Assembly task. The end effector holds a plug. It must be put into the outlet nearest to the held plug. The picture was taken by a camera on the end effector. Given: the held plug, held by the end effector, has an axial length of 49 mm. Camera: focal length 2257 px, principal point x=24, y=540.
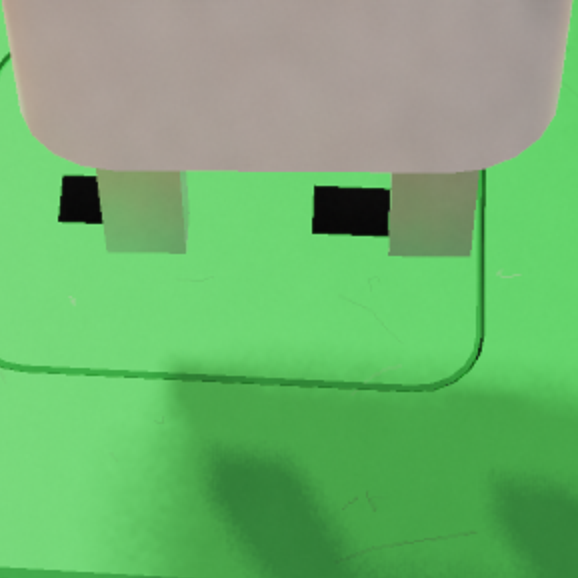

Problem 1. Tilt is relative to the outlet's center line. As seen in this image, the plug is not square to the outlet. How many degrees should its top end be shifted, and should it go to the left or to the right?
3 degrees, to the right
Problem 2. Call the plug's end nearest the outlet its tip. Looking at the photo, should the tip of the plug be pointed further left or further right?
It should be pointed further left.
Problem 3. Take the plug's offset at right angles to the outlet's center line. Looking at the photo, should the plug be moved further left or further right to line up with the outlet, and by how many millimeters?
Further left, 5.1 mm
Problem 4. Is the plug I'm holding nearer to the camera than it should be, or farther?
It's nearer than it should be.
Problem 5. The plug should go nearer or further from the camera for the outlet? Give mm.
Further, 12.5 mm.
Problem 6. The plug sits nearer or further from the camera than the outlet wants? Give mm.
Nearer, 12.5 mm.
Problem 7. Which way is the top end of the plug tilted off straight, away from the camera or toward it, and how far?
Away from the camera, 3 degrees
